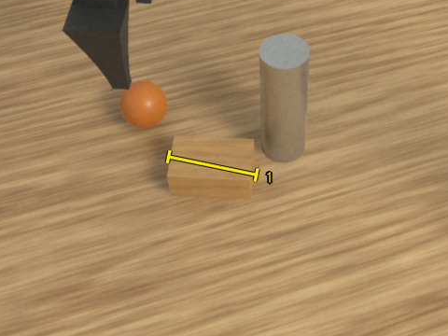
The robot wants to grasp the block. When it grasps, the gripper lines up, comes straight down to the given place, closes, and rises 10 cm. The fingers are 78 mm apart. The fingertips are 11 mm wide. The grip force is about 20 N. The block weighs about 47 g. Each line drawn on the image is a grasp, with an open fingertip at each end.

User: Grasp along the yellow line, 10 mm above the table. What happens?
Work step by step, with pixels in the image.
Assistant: Open fingertips: (168, 156) and (256, 174)
Way in: clear.
The fingers overlap it by 16 mm from their tips.
Width at the pads: 70 mm
Once gripped, the pads press on it about 10° from head-on.
Weight: about 47 g
Center of mass: (212, 167), 4 mm horizontally from the middle of where it's gripped
The pads can hold that.
Answer: It's held firmly, and lifts cleanly.
